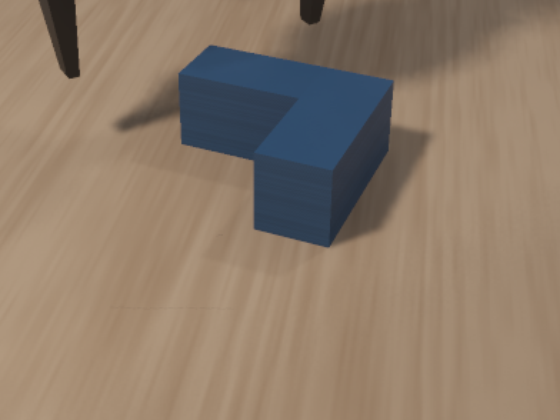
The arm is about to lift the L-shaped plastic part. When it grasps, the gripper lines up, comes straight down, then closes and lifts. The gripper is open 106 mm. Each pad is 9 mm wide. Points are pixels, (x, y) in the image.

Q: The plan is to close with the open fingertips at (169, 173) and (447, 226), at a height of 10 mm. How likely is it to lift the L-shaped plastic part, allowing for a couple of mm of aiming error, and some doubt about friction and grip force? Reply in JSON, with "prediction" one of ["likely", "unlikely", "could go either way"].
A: {"prediction": "likely"}
